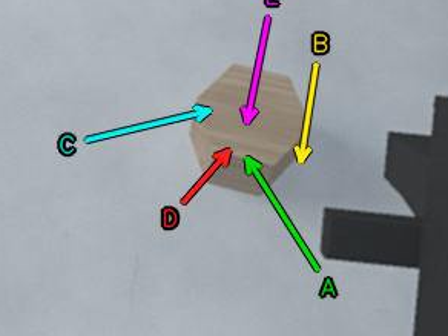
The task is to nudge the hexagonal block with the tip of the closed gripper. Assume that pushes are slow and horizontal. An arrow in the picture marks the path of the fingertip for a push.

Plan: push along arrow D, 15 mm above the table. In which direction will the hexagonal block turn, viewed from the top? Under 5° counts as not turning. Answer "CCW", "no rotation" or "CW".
no rotation
